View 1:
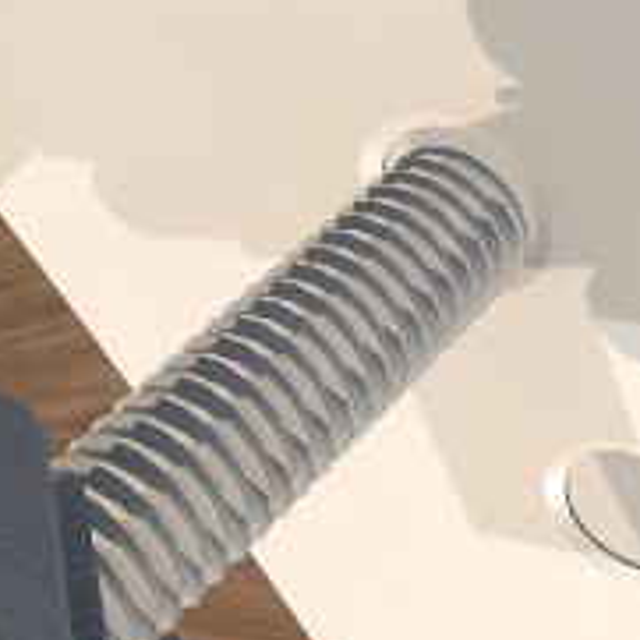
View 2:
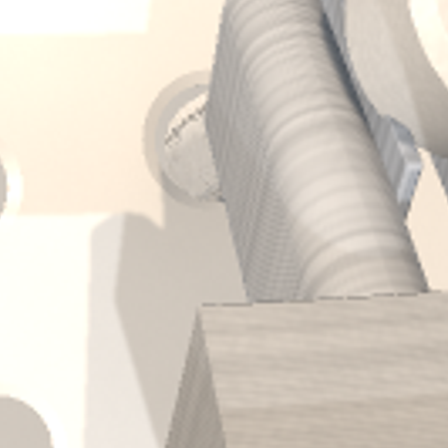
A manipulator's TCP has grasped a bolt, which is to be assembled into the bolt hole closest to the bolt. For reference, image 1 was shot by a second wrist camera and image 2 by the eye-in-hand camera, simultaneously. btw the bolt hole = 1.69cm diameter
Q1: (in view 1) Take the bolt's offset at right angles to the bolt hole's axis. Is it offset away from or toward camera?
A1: Toward
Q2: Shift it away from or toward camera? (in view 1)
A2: Away
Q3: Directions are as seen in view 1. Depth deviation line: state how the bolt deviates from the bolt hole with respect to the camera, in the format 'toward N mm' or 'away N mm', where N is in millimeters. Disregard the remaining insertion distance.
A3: toward 1.4 mm
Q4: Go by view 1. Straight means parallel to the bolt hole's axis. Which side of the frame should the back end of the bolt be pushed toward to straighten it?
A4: Right
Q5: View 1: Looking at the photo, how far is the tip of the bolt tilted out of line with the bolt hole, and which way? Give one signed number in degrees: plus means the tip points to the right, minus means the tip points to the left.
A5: 4°
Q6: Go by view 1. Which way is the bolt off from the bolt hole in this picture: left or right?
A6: right
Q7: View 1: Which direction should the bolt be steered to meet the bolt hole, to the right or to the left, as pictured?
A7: It should be steered to the left.
